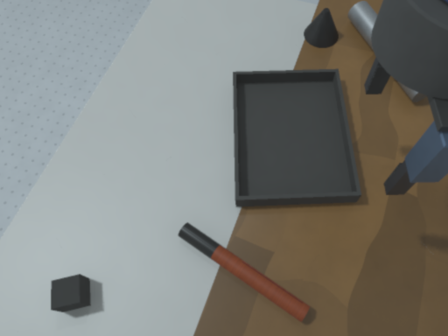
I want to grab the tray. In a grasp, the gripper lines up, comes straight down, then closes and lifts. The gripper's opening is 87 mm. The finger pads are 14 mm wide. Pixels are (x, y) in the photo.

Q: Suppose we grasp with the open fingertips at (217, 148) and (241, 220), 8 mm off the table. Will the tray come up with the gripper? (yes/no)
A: no
